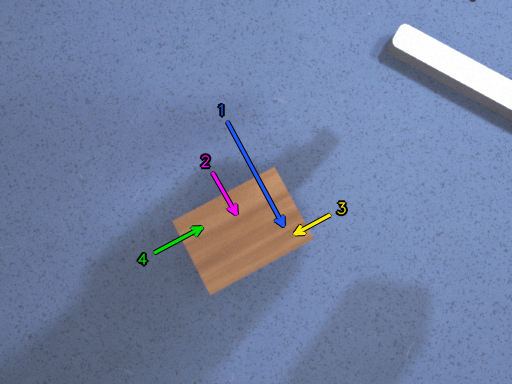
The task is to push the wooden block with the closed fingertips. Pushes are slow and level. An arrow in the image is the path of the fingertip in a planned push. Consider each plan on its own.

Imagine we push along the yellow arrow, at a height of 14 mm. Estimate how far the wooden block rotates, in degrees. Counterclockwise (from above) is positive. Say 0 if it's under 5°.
-17

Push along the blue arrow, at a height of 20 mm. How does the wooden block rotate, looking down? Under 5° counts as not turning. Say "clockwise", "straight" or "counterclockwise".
clockwise
